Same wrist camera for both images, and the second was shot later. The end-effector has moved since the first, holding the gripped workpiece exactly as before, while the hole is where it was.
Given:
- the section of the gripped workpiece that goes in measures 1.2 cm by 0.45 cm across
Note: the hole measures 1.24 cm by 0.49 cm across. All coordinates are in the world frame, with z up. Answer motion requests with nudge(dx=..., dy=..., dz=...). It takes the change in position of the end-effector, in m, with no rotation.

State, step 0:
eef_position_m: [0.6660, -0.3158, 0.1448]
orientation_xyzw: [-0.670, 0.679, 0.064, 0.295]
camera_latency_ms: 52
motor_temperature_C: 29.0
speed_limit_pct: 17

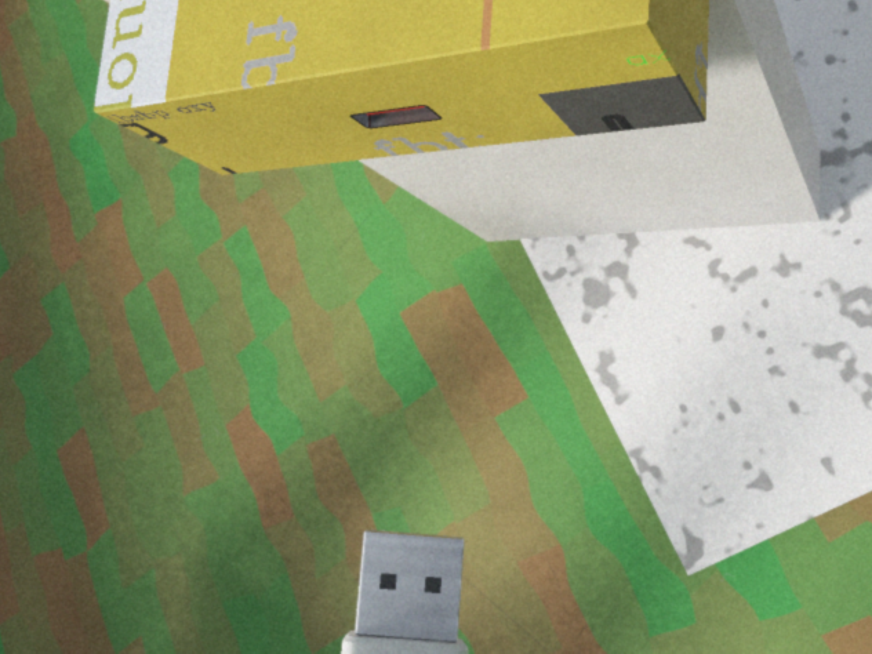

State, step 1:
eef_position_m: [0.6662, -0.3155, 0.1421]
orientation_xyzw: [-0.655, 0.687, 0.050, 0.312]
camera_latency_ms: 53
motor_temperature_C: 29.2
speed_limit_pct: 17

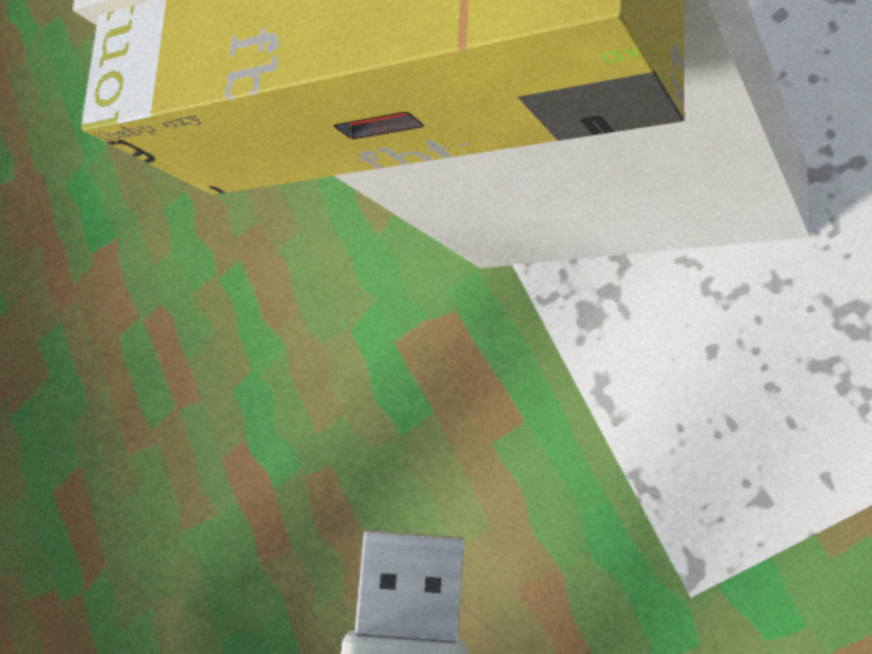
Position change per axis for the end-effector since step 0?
[0.0002, 0.0003, -0.0027]

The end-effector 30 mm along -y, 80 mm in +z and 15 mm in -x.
nudge(dx=-0.0150, dy=-0.0300, dz=0.0800)
